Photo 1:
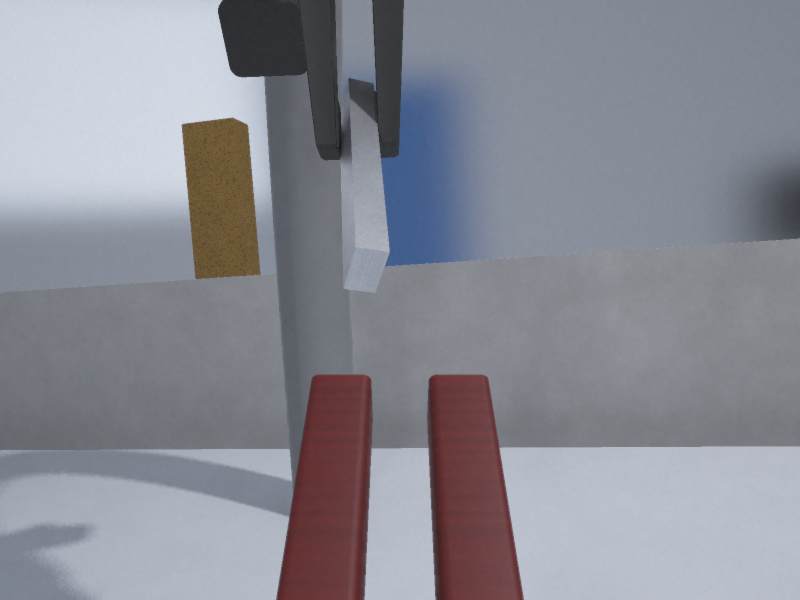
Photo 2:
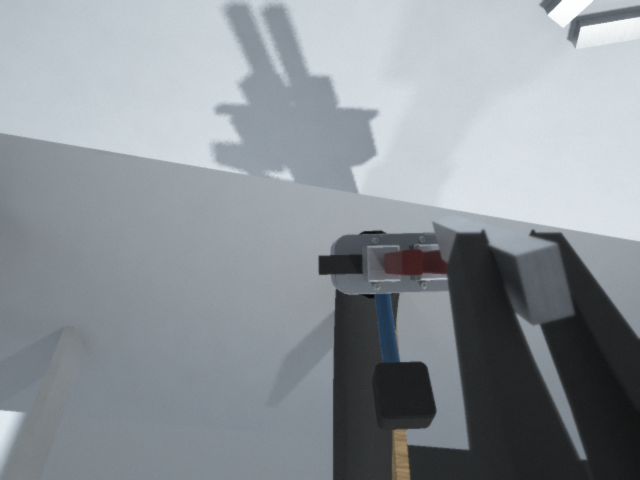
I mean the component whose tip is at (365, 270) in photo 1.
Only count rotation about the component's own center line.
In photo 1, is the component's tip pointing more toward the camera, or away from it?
Toward

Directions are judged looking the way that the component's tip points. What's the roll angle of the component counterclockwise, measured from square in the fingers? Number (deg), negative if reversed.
+17

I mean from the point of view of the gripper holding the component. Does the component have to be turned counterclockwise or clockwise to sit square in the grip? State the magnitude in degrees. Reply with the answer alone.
Clockwise, 17°

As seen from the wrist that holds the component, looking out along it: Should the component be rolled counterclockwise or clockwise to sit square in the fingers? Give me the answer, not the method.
Clockwise
